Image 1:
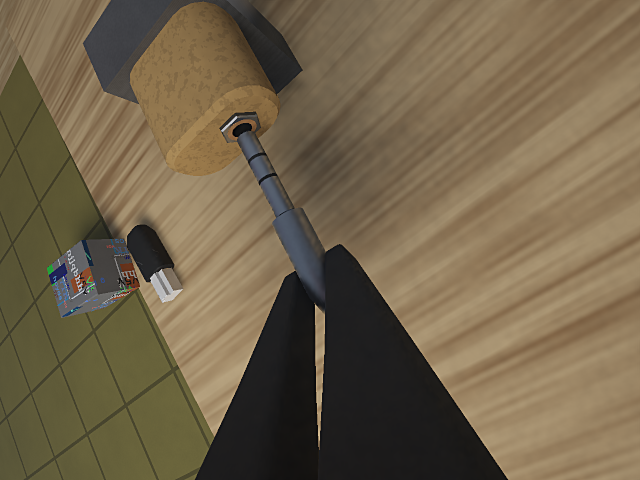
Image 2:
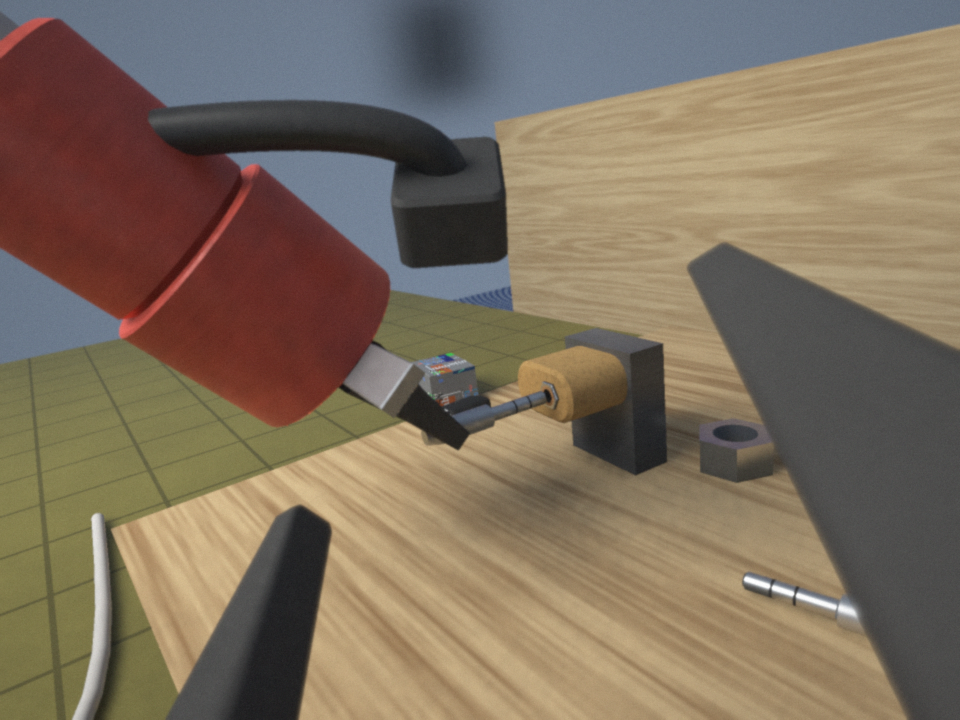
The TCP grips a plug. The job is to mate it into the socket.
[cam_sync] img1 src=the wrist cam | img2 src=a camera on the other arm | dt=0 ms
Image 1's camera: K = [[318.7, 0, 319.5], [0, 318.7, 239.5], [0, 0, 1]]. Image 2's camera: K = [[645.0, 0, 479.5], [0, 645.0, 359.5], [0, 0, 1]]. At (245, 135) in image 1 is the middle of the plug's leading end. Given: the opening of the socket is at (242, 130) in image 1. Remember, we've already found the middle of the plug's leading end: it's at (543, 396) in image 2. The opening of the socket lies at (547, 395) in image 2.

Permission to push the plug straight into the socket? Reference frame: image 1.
Yes. It's lined up and straight, so slide it straight in.
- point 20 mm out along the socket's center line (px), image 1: (269, 182)
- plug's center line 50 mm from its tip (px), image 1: (318, 275)
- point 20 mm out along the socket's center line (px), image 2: (511, 407)
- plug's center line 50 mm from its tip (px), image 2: (448, 429)
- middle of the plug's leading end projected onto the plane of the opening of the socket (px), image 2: (547, 395)
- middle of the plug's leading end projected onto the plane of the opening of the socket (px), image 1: (242, 129)
